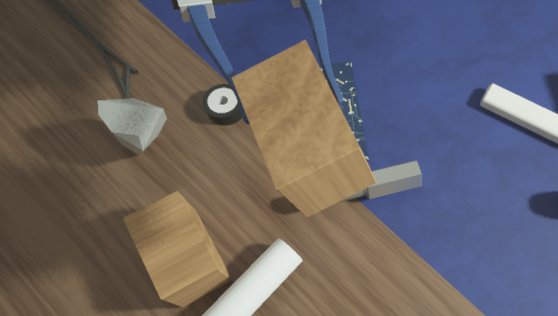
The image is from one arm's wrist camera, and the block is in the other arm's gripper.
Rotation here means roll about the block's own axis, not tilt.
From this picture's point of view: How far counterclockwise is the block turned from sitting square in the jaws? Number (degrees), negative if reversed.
+21
